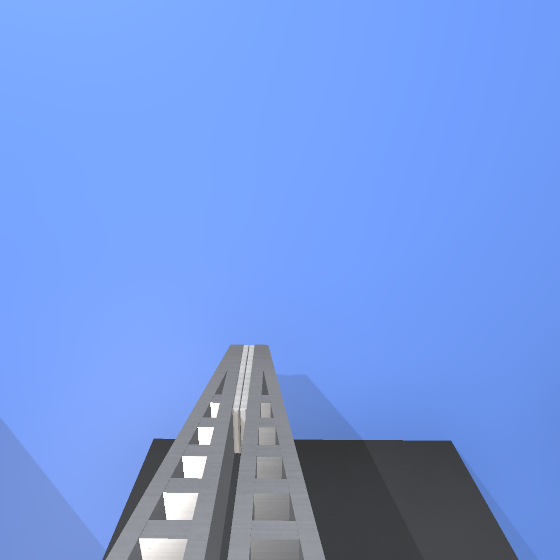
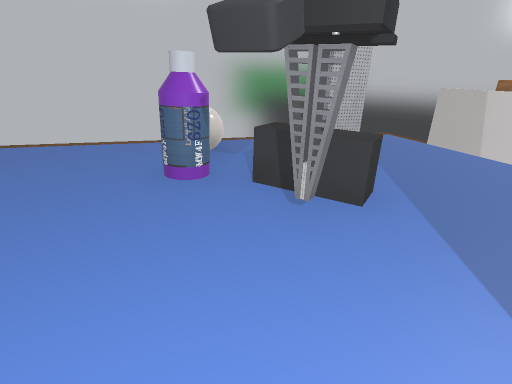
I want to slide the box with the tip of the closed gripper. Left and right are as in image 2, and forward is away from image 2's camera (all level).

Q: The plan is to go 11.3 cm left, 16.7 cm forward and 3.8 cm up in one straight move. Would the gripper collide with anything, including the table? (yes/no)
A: yes
